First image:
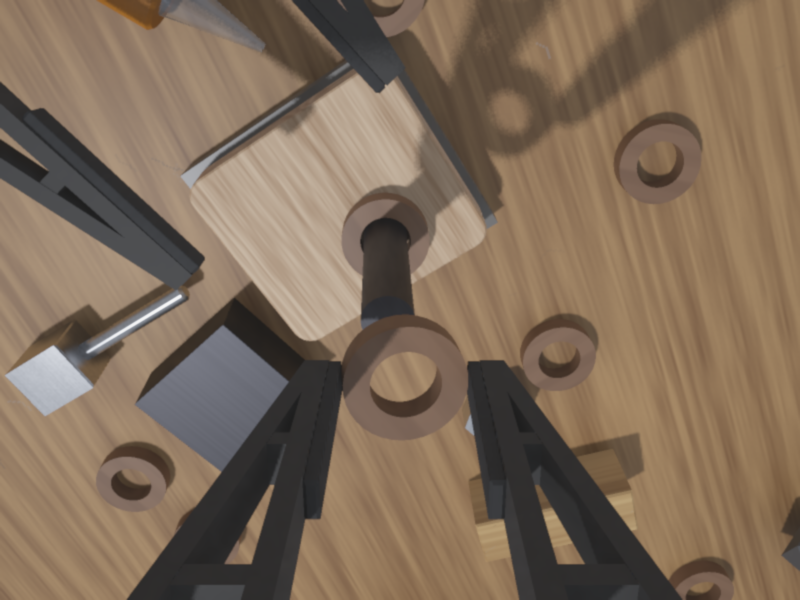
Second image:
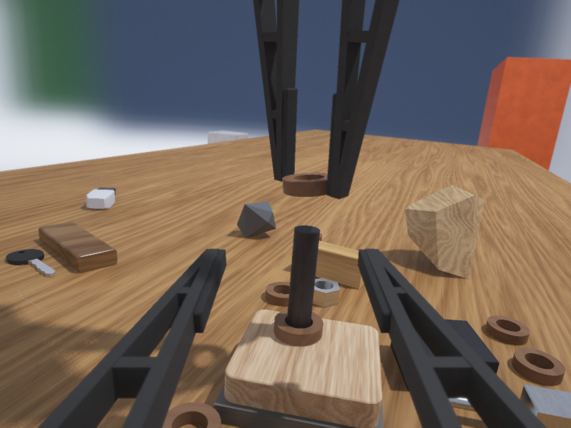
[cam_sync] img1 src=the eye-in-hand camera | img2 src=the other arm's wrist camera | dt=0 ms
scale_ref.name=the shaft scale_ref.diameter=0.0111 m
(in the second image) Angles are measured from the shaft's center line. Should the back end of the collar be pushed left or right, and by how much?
Right, 7°

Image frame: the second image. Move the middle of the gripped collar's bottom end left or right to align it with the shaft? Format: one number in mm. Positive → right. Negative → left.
0.5

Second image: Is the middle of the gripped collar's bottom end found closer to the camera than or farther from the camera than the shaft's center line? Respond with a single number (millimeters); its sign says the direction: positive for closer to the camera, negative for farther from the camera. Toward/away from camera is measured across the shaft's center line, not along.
-3.1

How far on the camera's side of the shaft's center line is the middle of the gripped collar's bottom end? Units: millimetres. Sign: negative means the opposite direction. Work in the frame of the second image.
-3.1
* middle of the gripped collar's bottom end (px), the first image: (401, 370)
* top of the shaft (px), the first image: (387, 320)
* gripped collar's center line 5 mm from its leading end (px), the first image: (405, 382)
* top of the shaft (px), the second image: (307, 229)
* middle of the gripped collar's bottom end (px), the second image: (309, 191)
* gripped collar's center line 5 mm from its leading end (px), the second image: (309, 179)
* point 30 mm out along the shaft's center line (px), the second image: (313, 159)
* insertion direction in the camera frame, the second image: [-0.08, 0.96, 0.28]
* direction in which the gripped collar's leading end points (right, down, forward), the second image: [0.05, 0.96, 0.27]
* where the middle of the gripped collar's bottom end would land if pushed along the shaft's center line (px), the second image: (306, 227)
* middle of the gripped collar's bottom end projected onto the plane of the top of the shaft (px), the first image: (399, 329)

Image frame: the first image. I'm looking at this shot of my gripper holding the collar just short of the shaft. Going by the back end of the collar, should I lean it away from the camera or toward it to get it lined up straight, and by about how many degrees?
Away from the camera, 4°

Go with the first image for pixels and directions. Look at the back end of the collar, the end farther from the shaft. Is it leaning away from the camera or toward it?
Toward it
